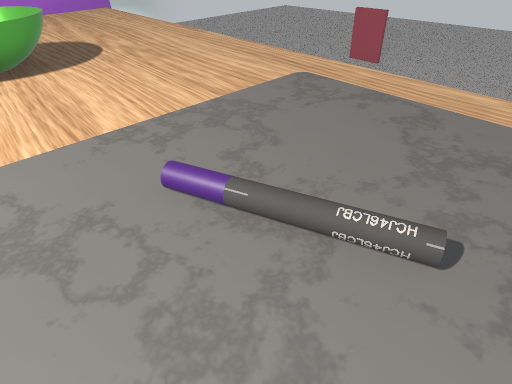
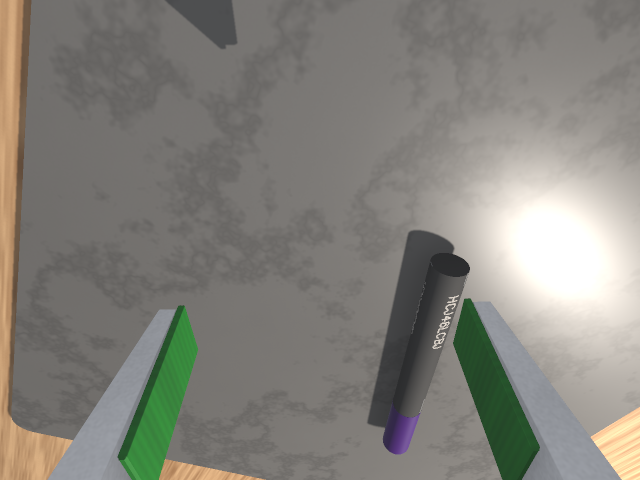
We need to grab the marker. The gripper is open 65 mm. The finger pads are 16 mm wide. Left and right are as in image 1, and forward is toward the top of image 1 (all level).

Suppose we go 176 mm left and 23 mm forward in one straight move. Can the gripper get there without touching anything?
Yes.
